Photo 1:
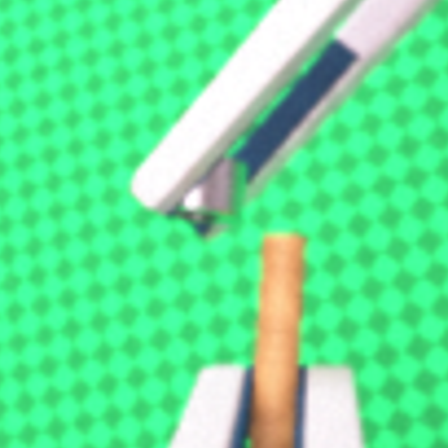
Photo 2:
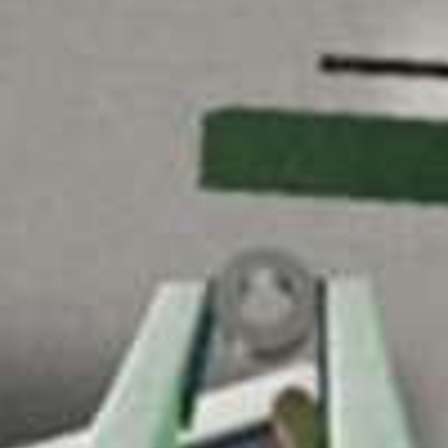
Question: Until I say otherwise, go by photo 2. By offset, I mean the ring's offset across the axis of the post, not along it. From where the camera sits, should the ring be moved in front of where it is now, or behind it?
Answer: in front
